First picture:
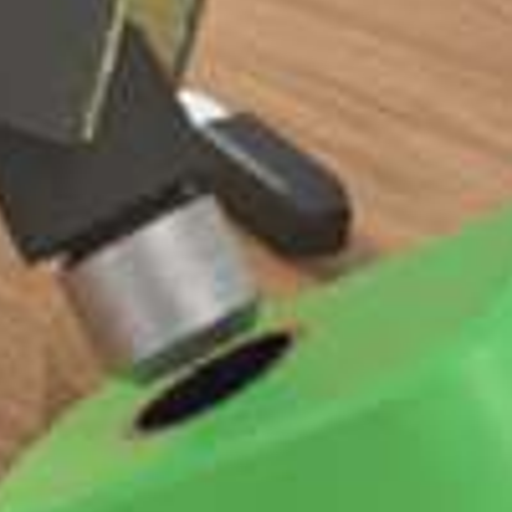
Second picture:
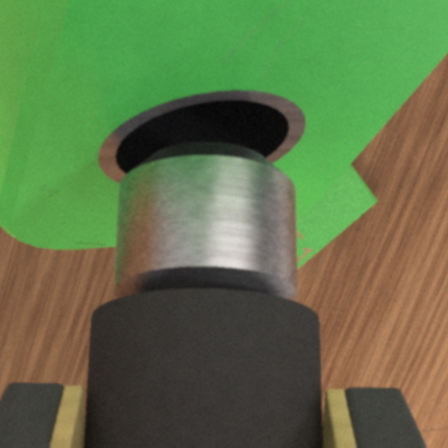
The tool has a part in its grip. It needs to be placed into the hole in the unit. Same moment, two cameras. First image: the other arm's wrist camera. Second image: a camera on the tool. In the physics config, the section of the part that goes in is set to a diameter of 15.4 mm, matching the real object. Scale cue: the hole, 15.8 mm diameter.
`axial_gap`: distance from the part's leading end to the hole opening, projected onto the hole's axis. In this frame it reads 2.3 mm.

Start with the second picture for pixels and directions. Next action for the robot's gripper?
Swing the part's rear end 12° to the right, pivoting on its tip. Then slide it straight in.
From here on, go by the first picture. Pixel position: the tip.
[199, 358]
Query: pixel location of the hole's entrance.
[212, 381]
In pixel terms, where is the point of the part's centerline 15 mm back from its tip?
[116, 205]
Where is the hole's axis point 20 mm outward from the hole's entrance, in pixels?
[93, 183]
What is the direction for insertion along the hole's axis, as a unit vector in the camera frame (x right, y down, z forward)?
[0.51, 0.85, 0.09]
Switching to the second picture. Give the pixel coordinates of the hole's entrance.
[202, 144]
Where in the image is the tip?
[207, 167]
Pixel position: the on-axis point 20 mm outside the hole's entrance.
[248, 360]
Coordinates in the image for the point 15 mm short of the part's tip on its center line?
[205, 333]
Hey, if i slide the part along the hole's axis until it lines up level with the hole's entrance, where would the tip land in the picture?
[202, 144]
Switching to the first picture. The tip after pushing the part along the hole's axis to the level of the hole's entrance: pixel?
[212, 381]
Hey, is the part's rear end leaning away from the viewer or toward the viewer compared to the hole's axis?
away
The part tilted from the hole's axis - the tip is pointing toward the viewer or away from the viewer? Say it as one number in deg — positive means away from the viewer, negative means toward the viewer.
-11
